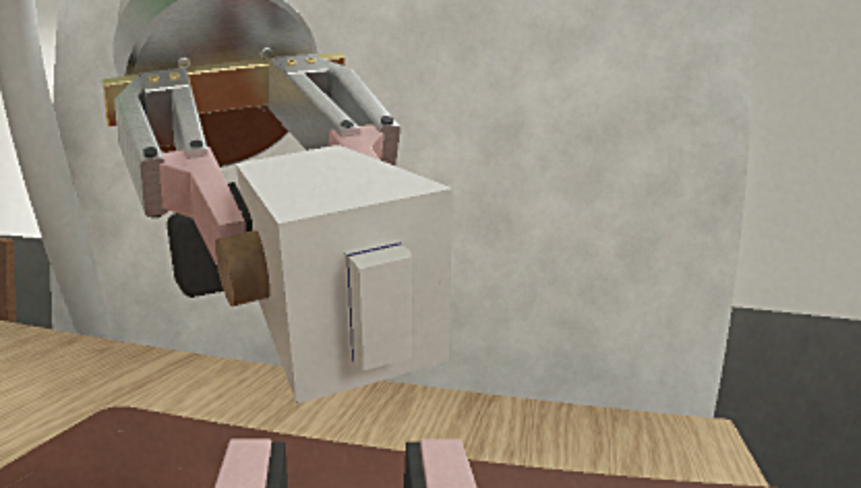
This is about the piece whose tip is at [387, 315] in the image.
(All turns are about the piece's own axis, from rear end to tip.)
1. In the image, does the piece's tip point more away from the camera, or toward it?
toward
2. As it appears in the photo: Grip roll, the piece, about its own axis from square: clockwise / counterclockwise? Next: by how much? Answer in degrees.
counterclockwise, 2°
